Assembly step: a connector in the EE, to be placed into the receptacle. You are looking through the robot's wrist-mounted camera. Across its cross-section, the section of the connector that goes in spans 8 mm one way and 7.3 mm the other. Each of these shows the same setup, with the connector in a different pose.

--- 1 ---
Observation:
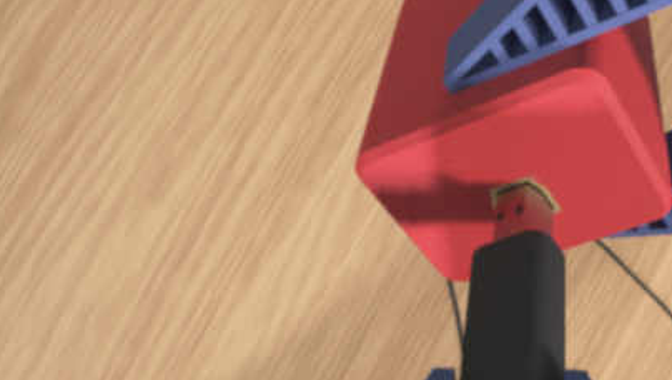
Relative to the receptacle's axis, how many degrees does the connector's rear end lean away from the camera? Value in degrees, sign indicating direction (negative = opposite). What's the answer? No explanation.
0
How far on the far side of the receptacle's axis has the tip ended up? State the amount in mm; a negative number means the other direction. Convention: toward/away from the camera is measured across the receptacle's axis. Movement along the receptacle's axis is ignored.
0
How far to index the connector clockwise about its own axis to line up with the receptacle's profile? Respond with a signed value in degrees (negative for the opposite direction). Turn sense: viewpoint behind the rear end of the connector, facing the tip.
0

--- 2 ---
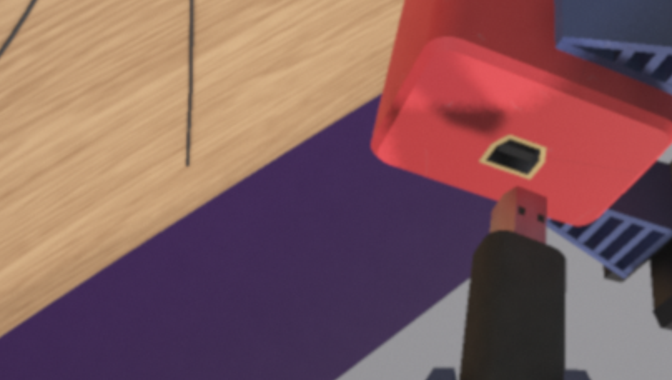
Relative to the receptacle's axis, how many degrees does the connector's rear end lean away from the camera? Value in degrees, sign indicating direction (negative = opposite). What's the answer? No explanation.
-11
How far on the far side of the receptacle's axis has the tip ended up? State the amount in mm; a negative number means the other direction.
1
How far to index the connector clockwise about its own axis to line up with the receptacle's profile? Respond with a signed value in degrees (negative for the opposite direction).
0

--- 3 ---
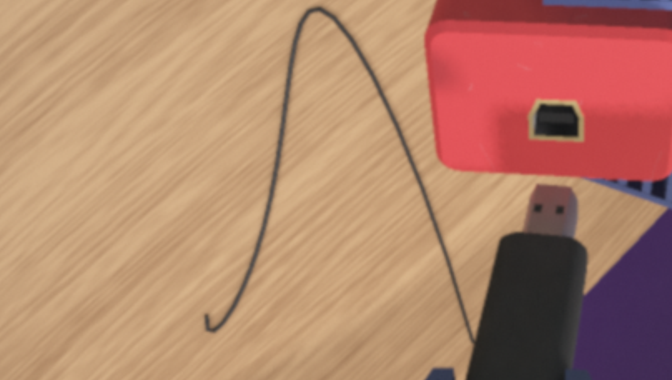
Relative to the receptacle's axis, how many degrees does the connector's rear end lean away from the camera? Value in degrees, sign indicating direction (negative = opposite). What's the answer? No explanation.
2
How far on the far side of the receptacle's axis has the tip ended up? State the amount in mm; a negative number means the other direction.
1
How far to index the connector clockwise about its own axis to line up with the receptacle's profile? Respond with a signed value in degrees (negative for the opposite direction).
1

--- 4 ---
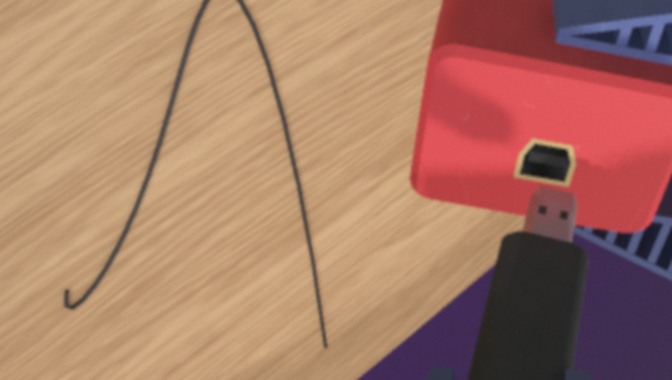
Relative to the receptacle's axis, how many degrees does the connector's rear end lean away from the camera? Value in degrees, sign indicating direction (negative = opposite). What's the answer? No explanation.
2
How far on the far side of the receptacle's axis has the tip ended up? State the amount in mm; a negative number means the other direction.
0
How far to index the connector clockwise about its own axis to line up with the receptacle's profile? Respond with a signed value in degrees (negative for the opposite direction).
1

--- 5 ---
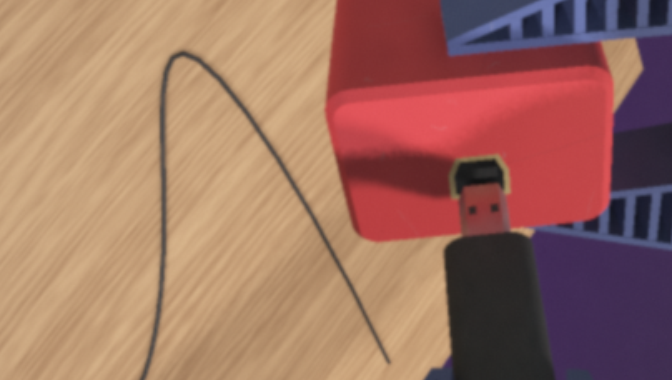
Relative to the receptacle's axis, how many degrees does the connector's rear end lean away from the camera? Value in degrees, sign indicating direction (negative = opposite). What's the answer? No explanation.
0
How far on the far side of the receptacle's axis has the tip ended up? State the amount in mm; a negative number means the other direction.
2
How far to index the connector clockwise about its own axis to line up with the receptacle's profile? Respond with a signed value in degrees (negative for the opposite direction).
0

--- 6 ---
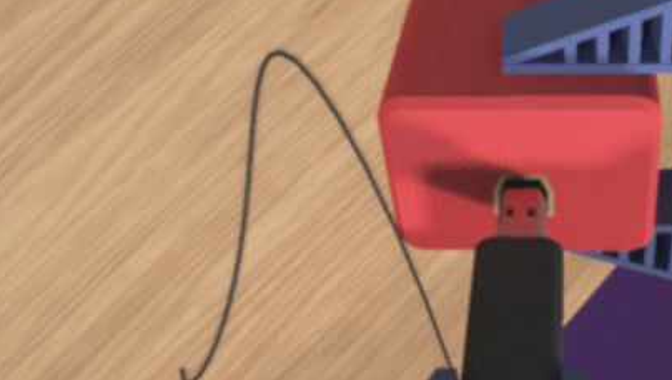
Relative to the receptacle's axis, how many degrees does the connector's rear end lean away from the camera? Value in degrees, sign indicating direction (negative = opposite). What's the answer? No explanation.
0
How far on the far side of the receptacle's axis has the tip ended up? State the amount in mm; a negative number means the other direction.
0
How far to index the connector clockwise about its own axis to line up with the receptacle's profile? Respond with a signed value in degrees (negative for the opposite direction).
0
